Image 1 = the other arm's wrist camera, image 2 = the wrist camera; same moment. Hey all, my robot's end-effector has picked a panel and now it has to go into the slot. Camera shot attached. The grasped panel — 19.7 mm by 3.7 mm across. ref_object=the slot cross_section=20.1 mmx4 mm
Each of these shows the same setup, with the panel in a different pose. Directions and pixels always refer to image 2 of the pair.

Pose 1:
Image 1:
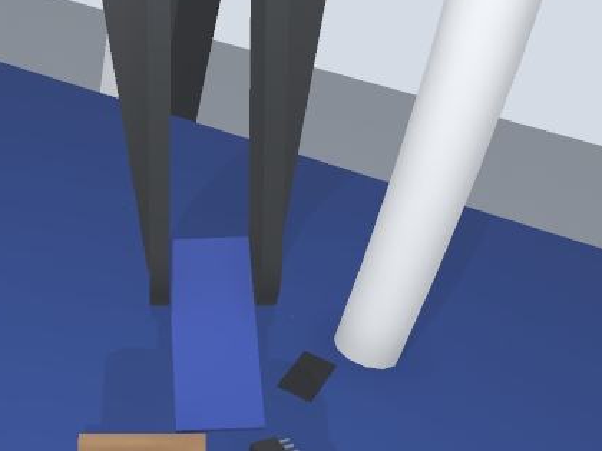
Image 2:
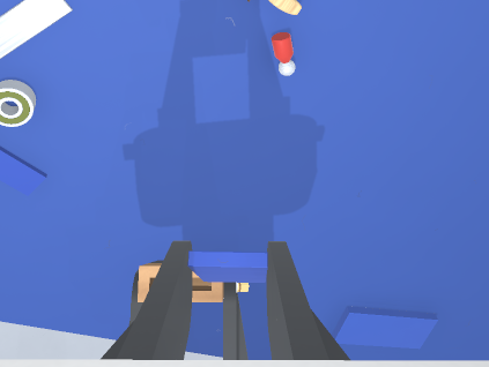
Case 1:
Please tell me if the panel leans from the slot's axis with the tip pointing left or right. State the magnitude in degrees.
right, 2°
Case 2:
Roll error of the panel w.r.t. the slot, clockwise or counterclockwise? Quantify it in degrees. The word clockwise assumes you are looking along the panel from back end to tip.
clockwise, 1°
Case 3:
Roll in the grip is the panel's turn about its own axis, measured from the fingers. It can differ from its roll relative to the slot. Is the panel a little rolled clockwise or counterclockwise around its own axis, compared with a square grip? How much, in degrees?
clockwise, 1°
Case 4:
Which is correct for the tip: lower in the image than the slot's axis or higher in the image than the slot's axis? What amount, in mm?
higher, 2.4 mm
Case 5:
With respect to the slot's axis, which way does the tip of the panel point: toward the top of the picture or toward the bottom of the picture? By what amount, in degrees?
down, 9°
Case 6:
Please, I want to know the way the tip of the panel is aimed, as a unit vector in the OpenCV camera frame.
[0.03, 0.38, 0.92]

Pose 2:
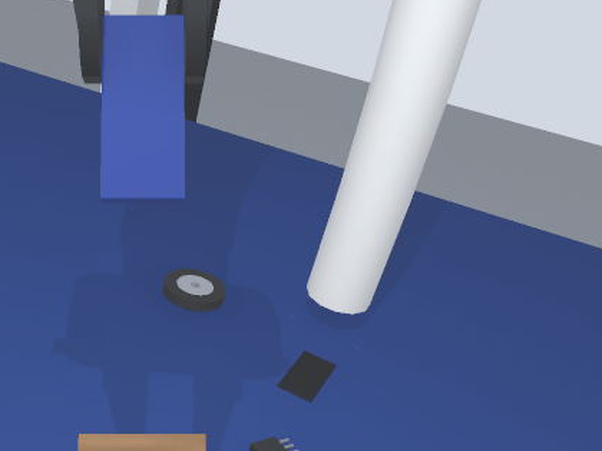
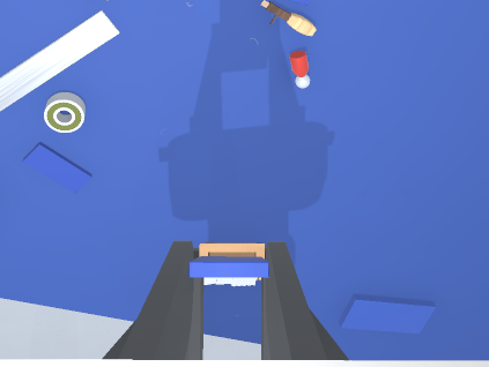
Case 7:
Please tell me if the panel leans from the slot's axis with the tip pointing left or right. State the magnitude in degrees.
0°
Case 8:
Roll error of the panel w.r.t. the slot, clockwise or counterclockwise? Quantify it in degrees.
0°
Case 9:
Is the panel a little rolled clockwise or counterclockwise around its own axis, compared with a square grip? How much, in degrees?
0°
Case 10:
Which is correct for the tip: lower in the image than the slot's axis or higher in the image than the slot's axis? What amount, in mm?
0.0 mm
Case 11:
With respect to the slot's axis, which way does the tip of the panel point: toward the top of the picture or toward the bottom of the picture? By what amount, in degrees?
0°
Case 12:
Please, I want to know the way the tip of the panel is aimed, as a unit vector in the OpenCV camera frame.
[-0.01, 0.24, 0.97]

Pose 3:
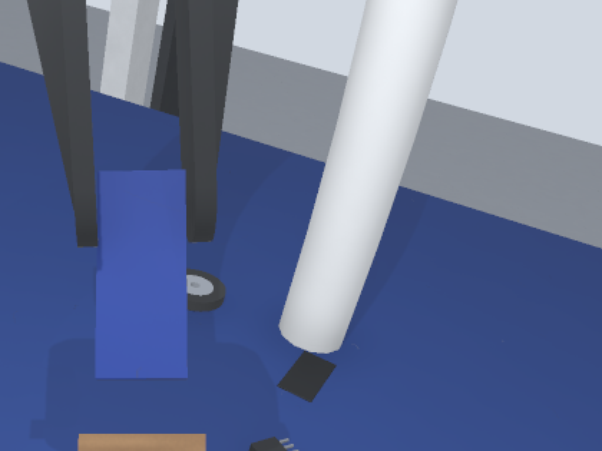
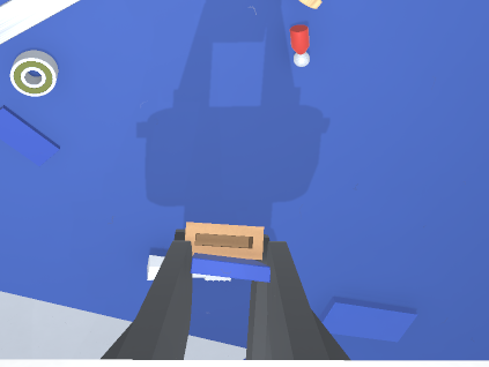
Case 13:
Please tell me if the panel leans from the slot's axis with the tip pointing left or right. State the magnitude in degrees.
0°
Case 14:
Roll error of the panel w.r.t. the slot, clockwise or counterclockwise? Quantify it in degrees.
clockwise, 3°
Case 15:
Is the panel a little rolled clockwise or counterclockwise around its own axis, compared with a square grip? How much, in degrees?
clockwise, 6°
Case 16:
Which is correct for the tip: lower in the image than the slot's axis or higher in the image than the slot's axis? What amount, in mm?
lower, 6.6 mm
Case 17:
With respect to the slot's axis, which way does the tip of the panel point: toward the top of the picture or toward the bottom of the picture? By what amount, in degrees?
0°
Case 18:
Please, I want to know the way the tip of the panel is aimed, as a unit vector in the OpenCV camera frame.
[-0.07, 0.24, 0.97]

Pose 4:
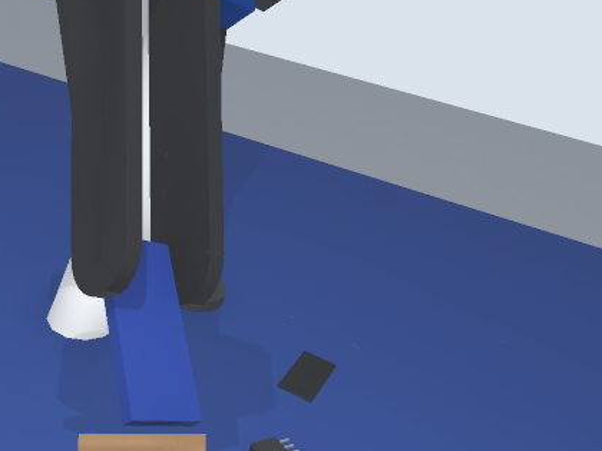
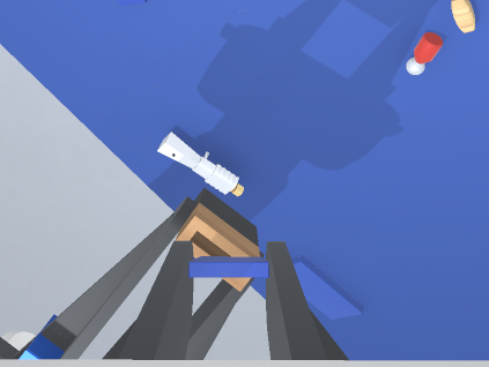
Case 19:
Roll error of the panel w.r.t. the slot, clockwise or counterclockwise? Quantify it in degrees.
counterclockwise, 37°
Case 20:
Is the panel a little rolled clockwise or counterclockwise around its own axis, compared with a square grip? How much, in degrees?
0°
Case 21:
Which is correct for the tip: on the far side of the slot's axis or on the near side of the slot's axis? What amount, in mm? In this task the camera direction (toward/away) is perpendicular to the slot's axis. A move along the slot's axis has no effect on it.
far side, 1.7 mm
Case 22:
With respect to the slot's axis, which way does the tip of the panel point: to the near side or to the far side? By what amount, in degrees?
far side, 16°
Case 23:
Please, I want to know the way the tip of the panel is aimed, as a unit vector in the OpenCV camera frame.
[-0.01, 0.24, 0.97]
